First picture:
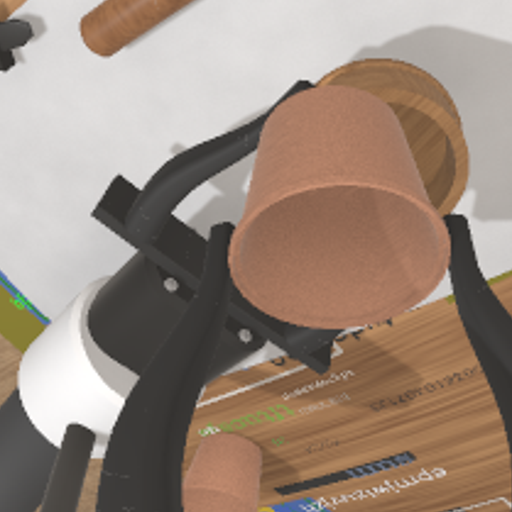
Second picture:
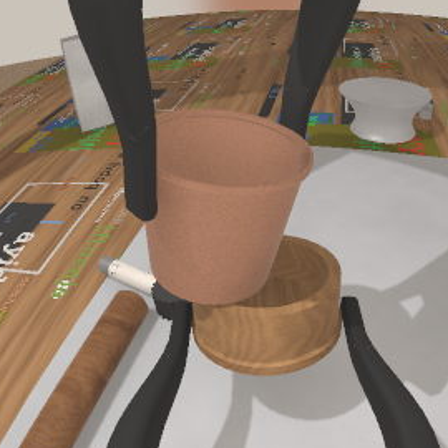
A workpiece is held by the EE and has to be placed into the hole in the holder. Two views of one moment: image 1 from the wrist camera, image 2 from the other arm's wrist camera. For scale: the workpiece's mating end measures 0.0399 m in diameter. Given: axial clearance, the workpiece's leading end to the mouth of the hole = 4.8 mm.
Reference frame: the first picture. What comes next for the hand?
Swing the workpiece's tail end 14 deg closer to the camera, pivoting on its leading end. Shift the workpiece 13.6 mm right and 12.2 mm farther from the camera. Then push it straight in.
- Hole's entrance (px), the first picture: [382, 171]
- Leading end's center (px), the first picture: [331, 145]
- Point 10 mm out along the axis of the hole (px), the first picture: [384, 188]
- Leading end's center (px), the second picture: [209, 262]
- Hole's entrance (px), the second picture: [264, 269]
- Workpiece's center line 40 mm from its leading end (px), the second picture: [222, 153]
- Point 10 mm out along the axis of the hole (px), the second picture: [263, 243]
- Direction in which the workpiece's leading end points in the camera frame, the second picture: [-0.14, 0.78, 0.61]
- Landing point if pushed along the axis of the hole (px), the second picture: [211, 274]
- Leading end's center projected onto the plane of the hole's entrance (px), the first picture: [331, 137]

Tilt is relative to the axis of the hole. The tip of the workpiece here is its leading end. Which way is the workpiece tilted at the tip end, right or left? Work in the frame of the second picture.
Left
